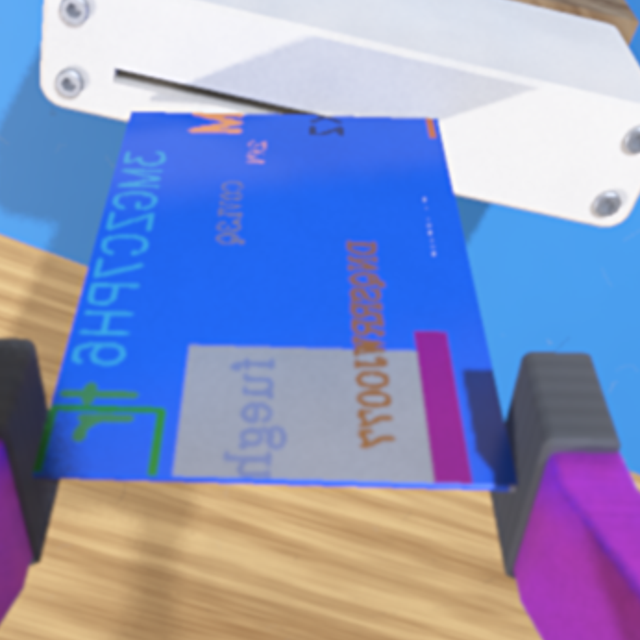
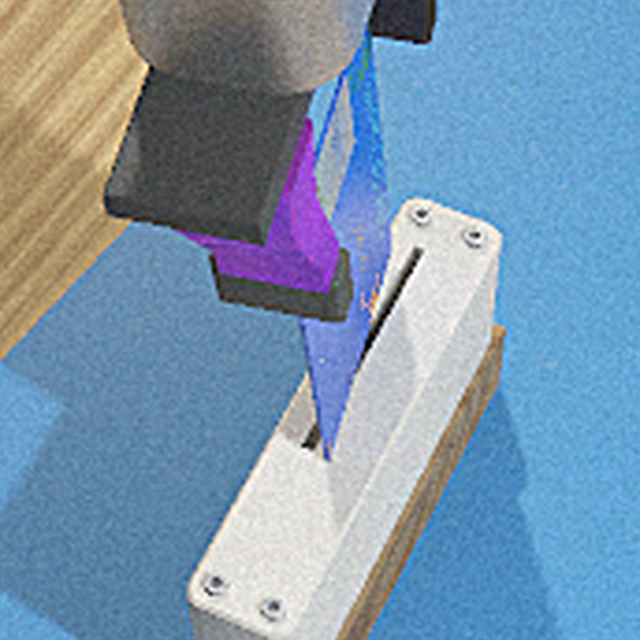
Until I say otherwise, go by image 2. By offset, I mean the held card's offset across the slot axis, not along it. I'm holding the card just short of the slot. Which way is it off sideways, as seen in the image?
Left.
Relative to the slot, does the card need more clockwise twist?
Yes.
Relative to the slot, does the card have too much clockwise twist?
No.
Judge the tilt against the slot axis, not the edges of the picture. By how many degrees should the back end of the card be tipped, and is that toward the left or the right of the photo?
4°, toward the right.
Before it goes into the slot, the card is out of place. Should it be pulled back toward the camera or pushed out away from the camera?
Pushed out
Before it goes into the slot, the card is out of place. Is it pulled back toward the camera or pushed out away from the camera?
Pulled back
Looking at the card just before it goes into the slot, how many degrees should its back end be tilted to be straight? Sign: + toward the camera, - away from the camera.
-2°
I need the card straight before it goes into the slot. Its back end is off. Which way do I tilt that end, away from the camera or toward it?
Away from the camera.
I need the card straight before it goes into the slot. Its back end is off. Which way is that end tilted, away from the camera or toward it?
Toward the camera.
